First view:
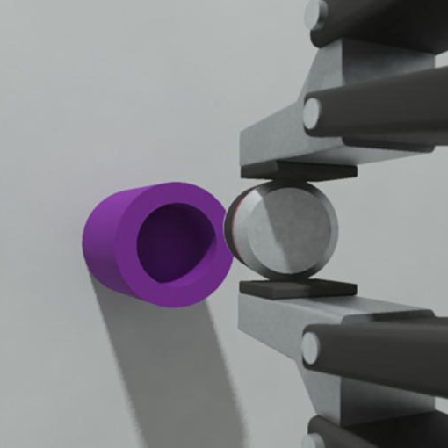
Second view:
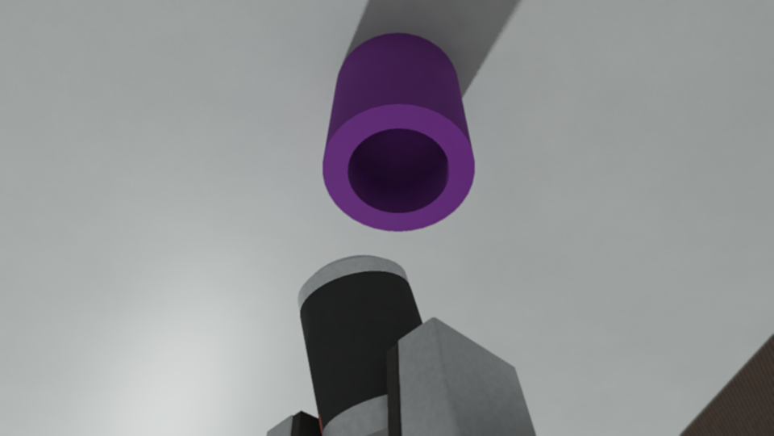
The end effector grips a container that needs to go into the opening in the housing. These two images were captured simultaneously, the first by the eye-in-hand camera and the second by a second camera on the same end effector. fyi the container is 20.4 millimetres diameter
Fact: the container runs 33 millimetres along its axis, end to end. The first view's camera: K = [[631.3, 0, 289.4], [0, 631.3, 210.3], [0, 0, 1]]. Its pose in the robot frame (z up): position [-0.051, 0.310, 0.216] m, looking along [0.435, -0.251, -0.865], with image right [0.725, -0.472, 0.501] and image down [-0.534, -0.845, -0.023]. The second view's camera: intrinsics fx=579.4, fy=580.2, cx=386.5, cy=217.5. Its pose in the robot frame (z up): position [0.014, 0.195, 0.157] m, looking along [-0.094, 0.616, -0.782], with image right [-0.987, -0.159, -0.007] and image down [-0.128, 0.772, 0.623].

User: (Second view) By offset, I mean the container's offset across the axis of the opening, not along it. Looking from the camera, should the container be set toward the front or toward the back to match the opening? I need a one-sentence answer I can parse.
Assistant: It should be set toward the back.
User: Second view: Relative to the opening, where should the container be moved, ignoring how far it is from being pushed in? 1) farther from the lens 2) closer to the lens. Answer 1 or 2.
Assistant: 1
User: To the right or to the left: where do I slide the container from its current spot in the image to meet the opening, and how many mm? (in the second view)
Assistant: To the right, 9.2 mm
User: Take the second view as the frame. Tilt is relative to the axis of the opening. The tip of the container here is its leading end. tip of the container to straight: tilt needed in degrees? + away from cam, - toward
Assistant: +12°
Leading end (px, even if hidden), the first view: (264, 227)
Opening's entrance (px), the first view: (177, 244)
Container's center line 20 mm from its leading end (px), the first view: (278, 229)
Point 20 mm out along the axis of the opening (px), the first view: (204, 246)
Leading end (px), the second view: (350, 282)
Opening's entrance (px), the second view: (398, 173)
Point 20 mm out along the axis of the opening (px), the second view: (399, 226)
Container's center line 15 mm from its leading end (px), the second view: (369, 355)
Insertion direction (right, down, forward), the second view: [0.01, -0.62, 0.78]
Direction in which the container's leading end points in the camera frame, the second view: [-0.25, -0.75, 0.61]
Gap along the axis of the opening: 38.3 mm
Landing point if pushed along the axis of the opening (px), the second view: (359, 167)
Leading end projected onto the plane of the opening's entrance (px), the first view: (203, 227)
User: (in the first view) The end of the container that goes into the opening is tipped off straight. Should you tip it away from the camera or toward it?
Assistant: toward
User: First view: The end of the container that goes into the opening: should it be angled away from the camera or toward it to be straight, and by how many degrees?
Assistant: Toward the camera, 19°
